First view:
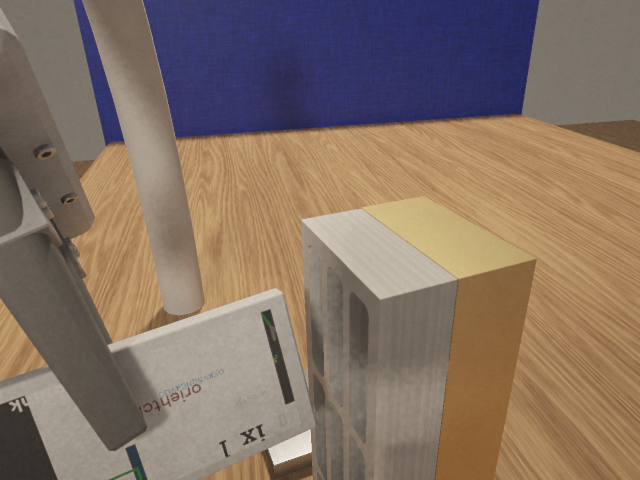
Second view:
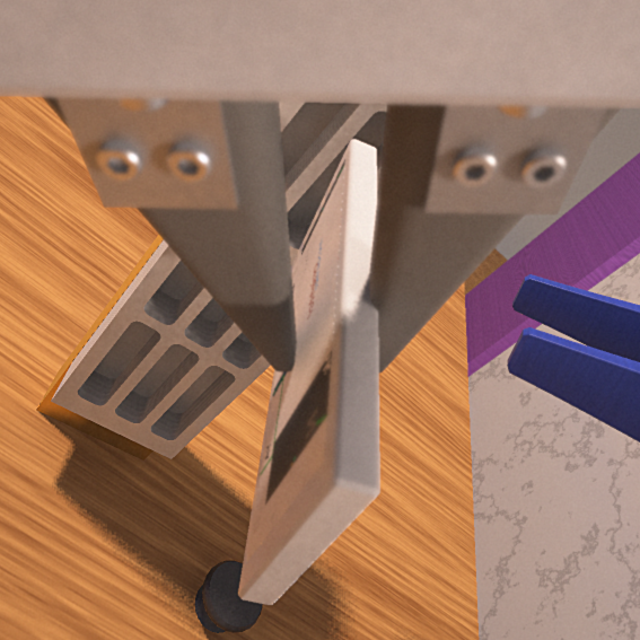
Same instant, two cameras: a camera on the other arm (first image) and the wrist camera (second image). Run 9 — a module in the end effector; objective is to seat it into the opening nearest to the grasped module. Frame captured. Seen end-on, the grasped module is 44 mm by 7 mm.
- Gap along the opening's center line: 12.4 mm
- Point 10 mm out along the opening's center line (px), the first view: (304, 348)
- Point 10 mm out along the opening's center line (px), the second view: (336, 202)
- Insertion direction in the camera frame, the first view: [0.92, -0.19, 0.34]
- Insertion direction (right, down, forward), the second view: [0.02, -0.63, 0.78]

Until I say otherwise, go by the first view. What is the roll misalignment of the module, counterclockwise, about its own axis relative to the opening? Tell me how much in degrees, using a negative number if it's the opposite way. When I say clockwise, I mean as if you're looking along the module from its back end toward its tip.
17

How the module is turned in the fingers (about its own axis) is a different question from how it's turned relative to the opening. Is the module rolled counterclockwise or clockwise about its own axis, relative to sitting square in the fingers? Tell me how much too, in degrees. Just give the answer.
22° clockwise
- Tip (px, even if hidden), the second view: (330, 212)

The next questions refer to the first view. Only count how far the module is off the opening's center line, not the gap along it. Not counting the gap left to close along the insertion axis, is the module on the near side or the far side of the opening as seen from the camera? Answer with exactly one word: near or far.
far

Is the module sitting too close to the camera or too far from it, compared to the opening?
Too far
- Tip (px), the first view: (297, 357)
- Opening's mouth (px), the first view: (335, 340)
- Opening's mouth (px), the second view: (336, 185)
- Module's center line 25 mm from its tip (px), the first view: (216, 389)
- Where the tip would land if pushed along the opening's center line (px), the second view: (331, 192)

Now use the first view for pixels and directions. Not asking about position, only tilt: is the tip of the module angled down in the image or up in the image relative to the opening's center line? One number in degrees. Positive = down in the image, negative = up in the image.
-6

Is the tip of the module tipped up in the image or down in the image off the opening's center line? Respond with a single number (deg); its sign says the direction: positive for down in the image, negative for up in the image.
-6
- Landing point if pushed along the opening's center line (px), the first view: (335, 346)

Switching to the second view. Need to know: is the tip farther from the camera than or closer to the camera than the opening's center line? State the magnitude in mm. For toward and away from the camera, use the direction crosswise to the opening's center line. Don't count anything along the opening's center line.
2.1 mm farther

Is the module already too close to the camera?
No

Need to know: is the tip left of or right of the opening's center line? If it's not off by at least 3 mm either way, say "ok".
ok
